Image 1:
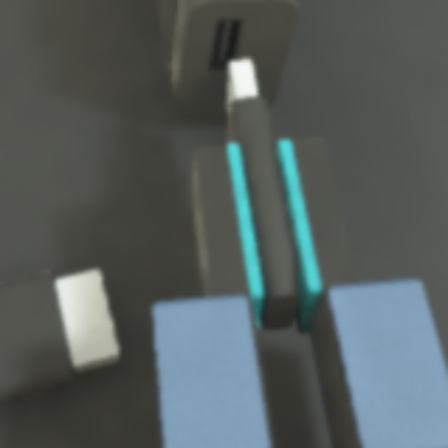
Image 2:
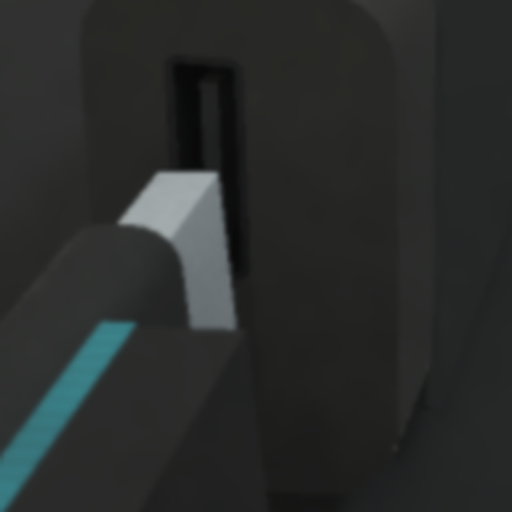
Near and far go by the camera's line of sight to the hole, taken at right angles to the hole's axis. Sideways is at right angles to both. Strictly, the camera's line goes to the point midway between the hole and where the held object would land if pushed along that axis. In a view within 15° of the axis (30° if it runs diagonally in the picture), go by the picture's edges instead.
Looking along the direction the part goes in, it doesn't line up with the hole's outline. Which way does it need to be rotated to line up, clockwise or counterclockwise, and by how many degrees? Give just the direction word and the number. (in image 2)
clockwise 4

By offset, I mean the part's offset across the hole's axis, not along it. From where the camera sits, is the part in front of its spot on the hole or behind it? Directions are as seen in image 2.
behind

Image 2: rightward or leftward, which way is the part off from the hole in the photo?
rightward
